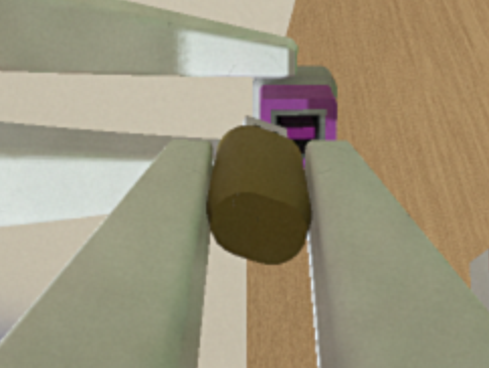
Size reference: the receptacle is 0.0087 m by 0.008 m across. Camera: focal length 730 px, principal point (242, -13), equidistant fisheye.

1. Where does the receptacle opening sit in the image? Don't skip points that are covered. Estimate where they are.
(298, 134)

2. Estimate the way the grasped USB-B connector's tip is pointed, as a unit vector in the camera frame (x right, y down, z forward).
[0.02, -0.08, 1.00]

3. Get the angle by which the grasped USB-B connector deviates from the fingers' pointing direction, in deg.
10.7°

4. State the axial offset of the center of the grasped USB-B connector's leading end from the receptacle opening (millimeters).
8 mm

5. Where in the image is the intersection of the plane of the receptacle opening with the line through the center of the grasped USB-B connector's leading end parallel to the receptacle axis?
(259, 128)

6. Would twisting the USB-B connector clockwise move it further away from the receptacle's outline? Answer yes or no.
Yes

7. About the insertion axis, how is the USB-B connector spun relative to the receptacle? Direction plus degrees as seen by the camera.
CW 19.9°

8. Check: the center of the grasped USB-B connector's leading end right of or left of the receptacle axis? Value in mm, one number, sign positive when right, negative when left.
-7

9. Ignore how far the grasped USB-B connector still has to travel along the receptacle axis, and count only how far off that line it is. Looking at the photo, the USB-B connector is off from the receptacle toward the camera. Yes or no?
Yes

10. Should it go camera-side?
No.

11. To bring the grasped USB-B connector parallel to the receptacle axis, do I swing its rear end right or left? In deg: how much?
0.0°
